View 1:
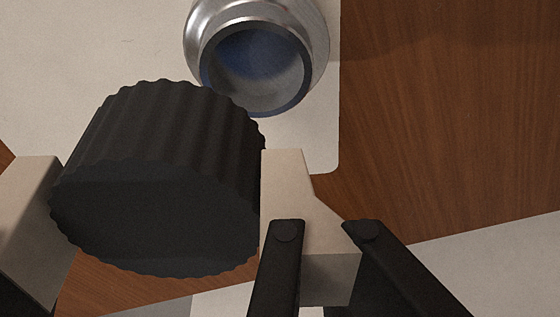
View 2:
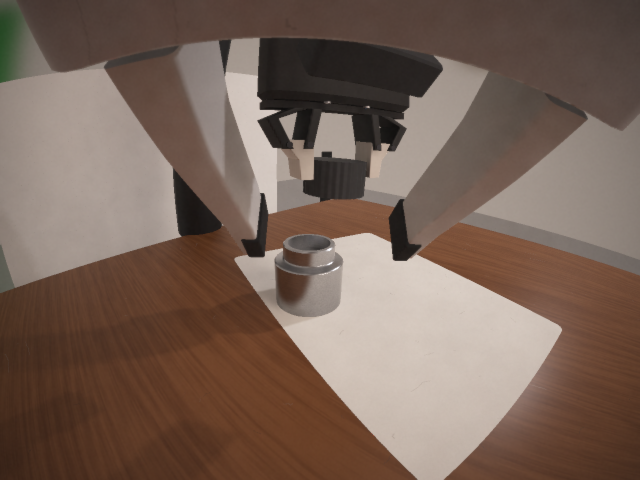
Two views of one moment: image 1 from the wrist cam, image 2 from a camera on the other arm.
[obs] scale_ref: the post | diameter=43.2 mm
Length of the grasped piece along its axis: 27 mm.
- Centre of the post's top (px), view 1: [256, 74]
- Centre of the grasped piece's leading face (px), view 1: [182, 151]
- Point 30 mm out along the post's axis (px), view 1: [253, 127]
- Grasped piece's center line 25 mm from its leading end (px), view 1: [162, 222]
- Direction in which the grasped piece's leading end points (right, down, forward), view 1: [0.01, -0.71, 0.70]
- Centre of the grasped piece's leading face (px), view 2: [333, 192]
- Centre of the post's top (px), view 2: [309, 242]
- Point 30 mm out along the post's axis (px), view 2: [309, 206]
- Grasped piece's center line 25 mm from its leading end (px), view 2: [335, 162]
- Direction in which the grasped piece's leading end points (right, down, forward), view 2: [-0.06, 0.94, 0.34]
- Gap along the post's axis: 40 mm
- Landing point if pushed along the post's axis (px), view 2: [331, 239]
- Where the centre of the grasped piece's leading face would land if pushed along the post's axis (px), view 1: [200, 74]
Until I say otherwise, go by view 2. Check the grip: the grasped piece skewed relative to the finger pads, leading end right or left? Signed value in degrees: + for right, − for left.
-1.9
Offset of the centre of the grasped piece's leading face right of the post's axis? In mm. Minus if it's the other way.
19
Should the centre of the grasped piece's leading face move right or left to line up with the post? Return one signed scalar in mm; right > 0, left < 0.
-19
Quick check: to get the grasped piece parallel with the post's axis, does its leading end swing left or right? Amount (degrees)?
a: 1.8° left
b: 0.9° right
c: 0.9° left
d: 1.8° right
d
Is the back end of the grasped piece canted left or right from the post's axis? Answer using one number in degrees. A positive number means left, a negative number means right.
-1.8
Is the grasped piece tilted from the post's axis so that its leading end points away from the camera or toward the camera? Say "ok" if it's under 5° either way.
ok
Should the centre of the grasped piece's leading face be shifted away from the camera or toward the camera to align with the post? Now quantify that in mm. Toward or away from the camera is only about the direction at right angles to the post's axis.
Toward, 9 mm
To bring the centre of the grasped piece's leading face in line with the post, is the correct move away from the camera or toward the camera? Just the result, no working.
Toward
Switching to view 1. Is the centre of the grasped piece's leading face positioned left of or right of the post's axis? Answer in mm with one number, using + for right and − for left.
-20
